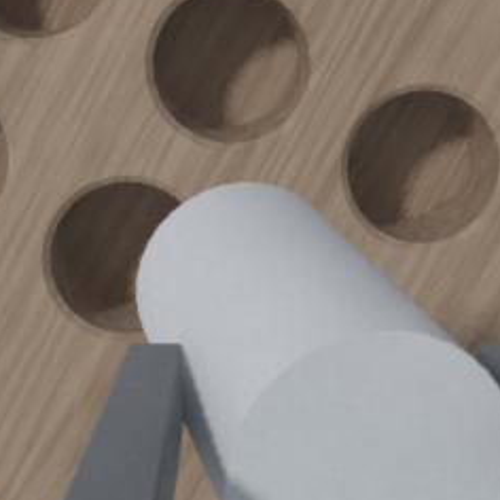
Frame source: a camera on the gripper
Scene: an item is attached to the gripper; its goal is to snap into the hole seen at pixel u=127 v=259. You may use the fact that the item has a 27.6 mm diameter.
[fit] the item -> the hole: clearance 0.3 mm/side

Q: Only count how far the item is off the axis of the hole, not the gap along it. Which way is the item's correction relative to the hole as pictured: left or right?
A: Left
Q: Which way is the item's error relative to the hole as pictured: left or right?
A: Right
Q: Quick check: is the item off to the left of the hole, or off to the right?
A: It's off to the right.
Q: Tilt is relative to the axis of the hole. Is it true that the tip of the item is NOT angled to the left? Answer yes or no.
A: no
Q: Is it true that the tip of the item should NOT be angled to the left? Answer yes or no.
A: yes
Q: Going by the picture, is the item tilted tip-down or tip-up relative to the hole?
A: tip-up
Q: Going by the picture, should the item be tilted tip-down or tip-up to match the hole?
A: tip-down
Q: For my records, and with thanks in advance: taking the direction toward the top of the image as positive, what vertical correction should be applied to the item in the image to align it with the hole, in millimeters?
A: -12.4 mm
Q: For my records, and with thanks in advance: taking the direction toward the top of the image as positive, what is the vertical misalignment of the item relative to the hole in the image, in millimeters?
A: +12.4 mm
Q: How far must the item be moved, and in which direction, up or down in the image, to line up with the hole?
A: 12.4 mm down
